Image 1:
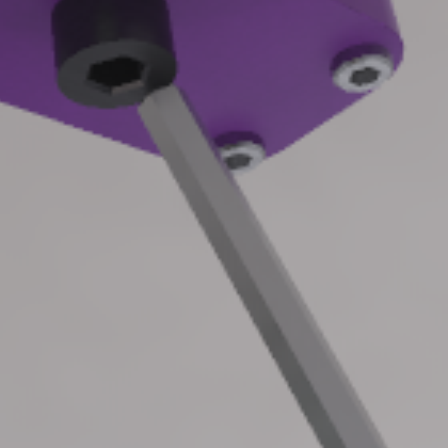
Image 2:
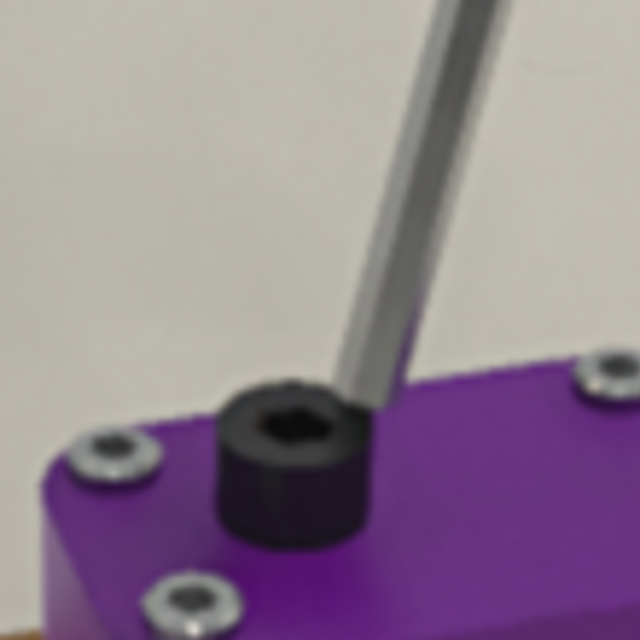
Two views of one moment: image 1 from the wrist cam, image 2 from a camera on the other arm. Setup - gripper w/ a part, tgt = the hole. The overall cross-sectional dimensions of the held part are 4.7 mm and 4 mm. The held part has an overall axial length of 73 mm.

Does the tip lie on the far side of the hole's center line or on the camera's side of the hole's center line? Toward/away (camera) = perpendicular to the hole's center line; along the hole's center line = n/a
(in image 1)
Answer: far side

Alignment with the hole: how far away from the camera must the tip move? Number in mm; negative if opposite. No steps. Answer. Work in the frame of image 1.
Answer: -3.2

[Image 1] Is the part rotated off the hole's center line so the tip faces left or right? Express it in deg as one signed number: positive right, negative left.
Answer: -18

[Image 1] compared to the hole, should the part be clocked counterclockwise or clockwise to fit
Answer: counterclockwise

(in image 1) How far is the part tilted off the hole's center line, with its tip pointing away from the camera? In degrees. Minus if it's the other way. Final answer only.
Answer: -6

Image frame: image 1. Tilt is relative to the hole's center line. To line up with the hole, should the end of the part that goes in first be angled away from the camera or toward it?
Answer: away
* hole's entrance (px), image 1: [117, 75]
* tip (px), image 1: [159, 97]
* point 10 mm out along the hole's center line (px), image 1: [130, 173]
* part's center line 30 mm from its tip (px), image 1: [321, 387]
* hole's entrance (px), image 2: [295, 421]
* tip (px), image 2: [363, 399]
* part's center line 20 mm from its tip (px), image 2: [450, 89]
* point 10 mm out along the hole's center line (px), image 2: [300, 281]
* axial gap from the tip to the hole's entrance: 0.8 mm
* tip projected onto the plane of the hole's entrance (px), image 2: [362, 410]
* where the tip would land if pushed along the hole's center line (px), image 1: [158, 90]
